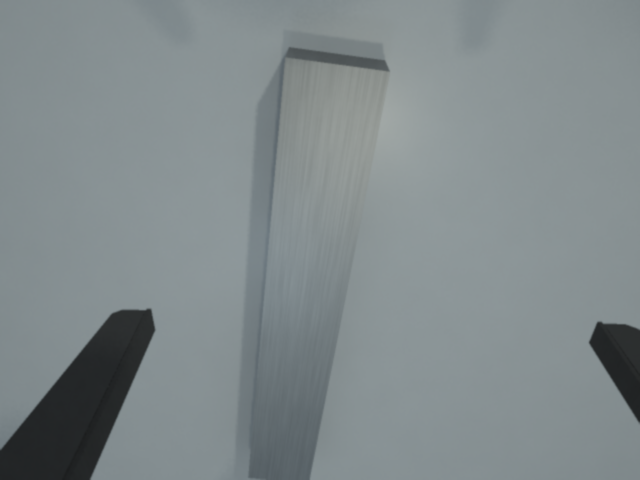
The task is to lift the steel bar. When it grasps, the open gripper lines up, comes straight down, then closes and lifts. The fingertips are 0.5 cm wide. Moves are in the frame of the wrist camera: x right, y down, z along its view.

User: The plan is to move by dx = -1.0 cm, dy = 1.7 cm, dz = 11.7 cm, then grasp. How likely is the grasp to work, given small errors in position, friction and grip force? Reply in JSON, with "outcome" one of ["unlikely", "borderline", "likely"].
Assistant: {"outcome": "likely"}

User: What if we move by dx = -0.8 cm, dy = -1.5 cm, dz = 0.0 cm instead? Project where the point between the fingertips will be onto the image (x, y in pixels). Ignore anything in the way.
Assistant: (327, 243)

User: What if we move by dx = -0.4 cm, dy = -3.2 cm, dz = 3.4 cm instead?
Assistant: (343, 175)

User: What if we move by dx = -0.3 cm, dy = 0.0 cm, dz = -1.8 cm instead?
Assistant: (367, 347)

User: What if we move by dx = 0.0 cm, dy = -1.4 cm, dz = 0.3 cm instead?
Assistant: (371, 248)
